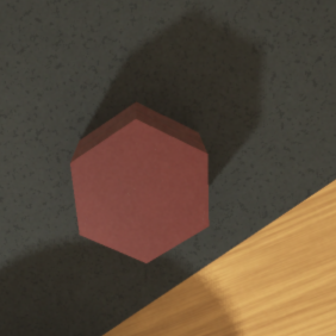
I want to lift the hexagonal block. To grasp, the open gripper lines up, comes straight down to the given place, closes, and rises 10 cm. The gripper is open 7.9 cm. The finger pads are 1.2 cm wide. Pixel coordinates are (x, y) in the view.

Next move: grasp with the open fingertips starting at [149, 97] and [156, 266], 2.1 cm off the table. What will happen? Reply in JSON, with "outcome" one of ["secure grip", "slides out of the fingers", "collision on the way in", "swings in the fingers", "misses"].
{"outcome": "secure grip"}
